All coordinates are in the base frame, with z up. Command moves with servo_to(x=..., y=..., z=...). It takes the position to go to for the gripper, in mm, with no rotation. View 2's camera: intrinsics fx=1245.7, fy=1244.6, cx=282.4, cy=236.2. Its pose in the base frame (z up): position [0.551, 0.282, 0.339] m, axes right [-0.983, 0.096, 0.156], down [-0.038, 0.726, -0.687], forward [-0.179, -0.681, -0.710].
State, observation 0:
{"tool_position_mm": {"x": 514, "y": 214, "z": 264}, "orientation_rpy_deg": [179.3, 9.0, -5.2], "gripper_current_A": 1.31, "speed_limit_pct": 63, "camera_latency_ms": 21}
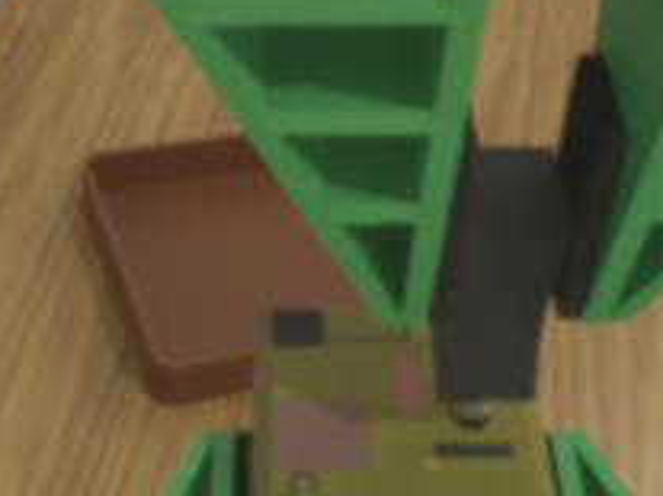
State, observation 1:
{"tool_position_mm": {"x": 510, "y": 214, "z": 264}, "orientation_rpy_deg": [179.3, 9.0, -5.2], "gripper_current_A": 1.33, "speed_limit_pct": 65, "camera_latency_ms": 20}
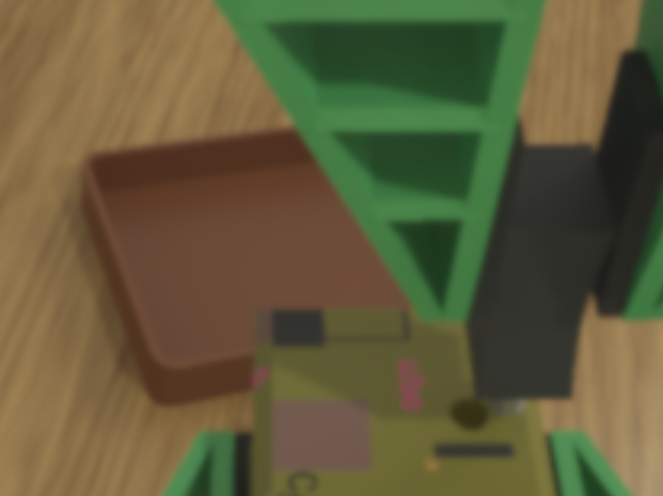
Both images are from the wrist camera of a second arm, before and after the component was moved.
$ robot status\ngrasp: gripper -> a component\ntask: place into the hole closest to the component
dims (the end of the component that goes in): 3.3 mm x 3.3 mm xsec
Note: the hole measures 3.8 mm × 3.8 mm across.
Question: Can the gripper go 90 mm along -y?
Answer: servo_to(x=510, y=124, z=264)
